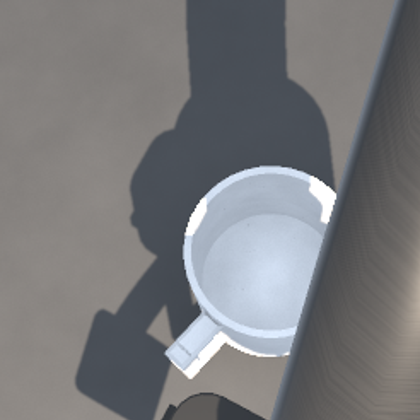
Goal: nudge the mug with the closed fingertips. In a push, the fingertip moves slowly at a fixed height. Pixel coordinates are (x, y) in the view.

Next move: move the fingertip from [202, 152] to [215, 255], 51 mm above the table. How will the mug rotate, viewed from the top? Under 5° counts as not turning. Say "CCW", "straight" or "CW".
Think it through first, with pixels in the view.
In the view, it goes mostly down.
The center of mass is at [263, 278]. Projected to the push's height, it's at [263, 273].
The push's line passes left of the center of mass.
Pushing down, left of the center of mass, turns it counterclockwise.
Answer: CCW
